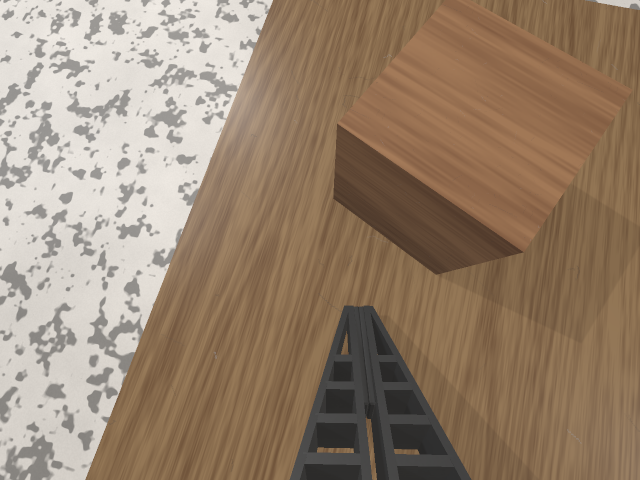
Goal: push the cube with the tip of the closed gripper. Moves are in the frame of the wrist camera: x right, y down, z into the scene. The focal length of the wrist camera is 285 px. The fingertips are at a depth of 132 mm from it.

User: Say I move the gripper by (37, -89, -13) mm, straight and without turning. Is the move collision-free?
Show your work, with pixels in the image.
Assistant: Path of the gripper's tip: (357, 314) to (450, 111)
Height above the table: 5 mm to 35 mm
After 36 mm, a finger hits the cube at (405, 233).
Answer: No.

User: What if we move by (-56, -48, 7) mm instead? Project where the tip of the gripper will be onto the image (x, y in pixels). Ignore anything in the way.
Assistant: (241, 213)

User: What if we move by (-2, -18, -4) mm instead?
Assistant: (353, 277)

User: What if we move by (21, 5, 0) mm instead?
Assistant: (401, 325)
